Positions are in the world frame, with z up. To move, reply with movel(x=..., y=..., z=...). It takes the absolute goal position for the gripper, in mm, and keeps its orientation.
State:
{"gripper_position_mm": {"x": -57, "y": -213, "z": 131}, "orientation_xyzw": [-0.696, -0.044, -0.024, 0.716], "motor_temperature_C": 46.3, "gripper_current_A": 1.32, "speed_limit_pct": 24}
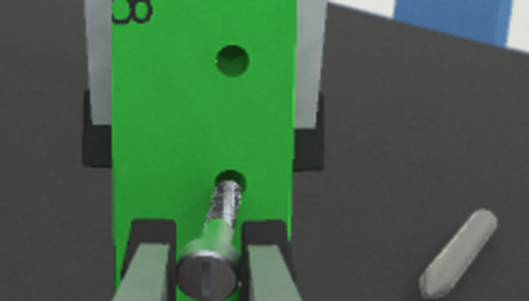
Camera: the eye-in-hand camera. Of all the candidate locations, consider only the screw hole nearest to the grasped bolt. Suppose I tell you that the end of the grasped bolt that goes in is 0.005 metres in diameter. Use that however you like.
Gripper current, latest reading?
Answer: 1.32 A
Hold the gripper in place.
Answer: movel(x=-57, y=-213, z=131)
